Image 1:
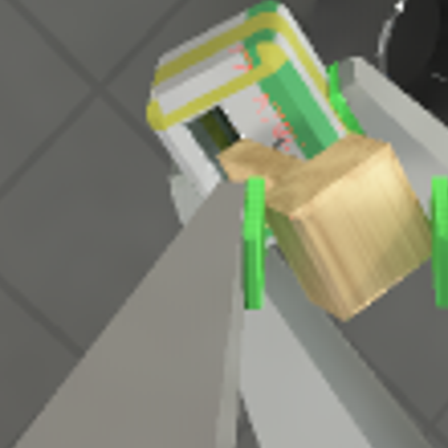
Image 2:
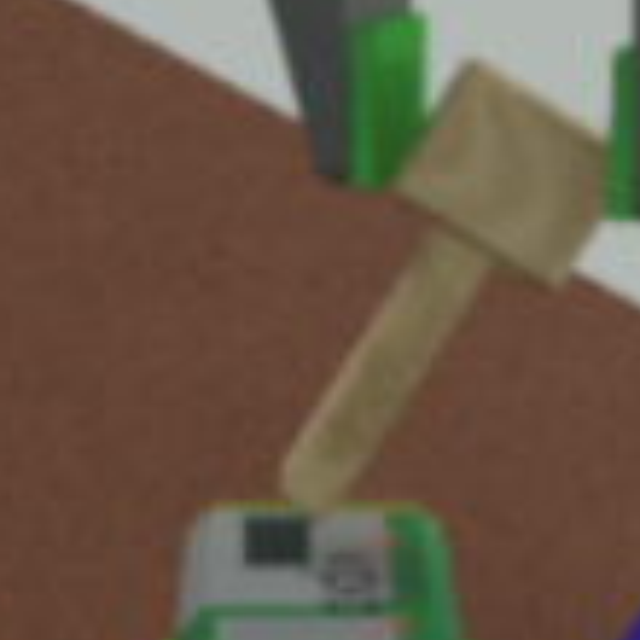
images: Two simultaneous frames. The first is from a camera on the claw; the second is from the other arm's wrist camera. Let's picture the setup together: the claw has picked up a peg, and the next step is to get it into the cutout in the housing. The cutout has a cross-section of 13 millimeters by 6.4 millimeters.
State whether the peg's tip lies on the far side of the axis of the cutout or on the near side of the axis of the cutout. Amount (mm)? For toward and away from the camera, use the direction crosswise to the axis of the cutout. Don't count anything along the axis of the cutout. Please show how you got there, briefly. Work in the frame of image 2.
Image 2: tip at (303, 493), cutout at (276, 539)
Image 1: tip at (247, 178), cutout at (223, 148)
Let g be the gap along the axis, d the offset away from image 2's camera, and s the offset to the right in image 2
s ≈ 2.5 mm
In image 2 it looks 4.1 mm out along the axis: 0.93 g + 0.37 d = 4.1
In image 1 it looks 4.0 mm out along the axis: 0.48 g - 0.69 d - 0.54 s = 4.0
Solving: g = 5.9 mm, d = -3.7 mm
Answer: 3.7 mm to the near side
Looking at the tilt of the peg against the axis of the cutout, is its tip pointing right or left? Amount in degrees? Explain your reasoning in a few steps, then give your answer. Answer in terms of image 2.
Tip at (303, 493)
30 mm back along its center line: (479, 217)
If it were straight, that would be at (304, 172)
The difference has a component of 176.4 px right
At about 11.34 px/mm, that's 176.4 / 11.34 = 15.6 mm
Its back end leans asin(15.6 / 30) = 31° that way, so its tip points left
Answer: 31° left
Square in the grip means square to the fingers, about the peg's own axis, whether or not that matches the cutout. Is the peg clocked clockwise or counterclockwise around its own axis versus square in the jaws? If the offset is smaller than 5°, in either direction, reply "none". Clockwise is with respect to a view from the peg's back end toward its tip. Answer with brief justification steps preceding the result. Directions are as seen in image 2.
Across its tip, its midline runs from (284, 482) to (322, 505)
Square in the fingers, that would run from (287, 480) to (319, 506)
So it's rolled about 29° counterclockwise
Answer: Counterclockwise
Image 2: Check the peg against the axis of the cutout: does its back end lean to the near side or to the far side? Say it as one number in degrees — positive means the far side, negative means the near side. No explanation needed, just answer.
3
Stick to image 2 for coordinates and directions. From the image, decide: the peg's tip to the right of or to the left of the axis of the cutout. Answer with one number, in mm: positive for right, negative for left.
2.5
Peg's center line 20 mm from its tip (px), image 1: (301, 202)
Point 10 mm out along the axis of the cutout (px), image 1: (219, 180)
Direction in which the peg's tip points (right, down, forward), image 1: [-0.43, -0.02, 0.90]
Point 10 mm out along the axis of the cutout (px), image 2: (276, 438)
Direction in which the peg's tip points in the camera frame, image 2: [-0.52, 0.83, 0.19]
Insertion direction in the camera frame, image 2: [0.00, 0.96, 0.27]
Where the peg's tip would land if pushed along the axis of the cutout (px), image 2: (303, 554)
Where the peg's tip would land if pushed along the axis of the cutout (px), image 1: (249, 159)
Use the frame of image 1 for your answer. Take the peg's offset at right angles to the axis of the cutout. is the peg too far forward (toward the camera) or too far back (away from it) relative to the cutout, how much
too far back, 1.4 mm
